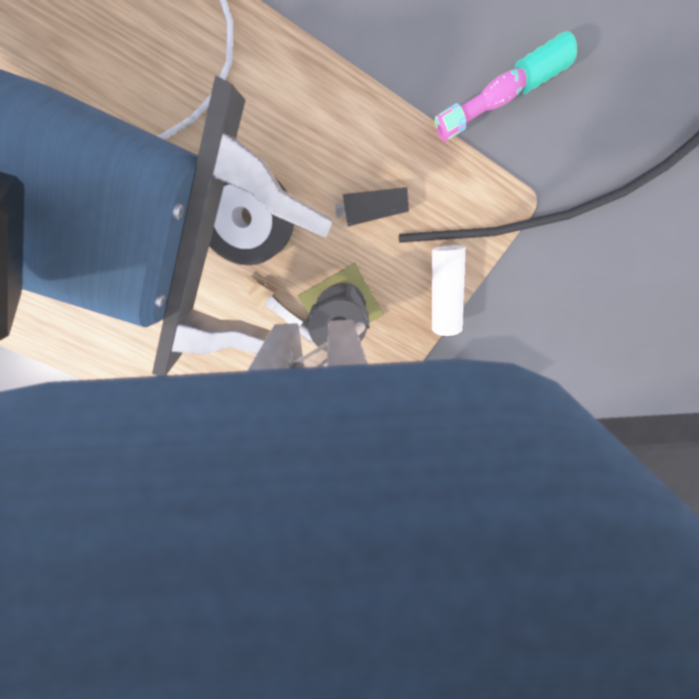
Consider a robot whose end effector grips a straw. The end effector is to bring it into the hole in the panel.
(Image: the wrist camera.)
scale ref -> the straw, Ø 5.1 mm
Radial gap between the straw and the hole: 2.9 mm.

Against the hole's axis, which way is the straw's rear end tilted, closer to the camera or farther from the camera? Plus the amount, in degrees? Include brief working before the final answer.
Leading end at [359, 327]
50 mm back along its center line: [339, 342]
If it were straight, that would be at [359, 380]
The difference has a component of 32.9 px closer to the camera
At about 2.49 px/mm, that's 32.9 / 2.49 = 13.2 mm
Its rear end leans asin(13.2 / 50) = 15° that way, so its leading end points farther from the camera
=> Closer, 15°
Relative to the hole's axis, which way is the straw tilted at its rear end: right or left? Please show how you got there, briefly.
Leading end at [359, 327]
50 mm back along its center line: [339, 342]
If it were straight, that would be at [359, 380]
The difference has a component of 23.1 px left
At about 2.83 px/mm, that's 23.1 / 2.83 = 8.2 mm
Its rear end leans asin(8.2 / 50) = 9° that way, so its leading end points right
=> Left
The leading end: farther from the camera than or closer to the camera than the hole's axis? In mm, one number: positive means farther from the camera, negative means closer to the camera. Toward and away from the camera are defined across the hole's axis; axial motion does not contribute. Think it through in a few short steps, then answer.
Leading end at [359, 327], hole at [339, 326]
Gap along the axis ≈ 4.9 mm
Pushed straight in, it lands at [359, 323]
Its miss has a component of 4.0 px closer to the camera
Scale that way ≈ 1.8 px/mm
Offset = 4.0 / 1.8 = 2.2 mm
=> -2.2
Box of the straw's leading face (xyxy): [354, 322, 364, 332]
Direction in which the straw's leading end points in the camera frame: [0.18, -0.16, 0.97]
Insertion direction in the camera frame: [0.03, -0.43, 0.90]
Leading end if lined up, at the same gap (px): [339, 329]
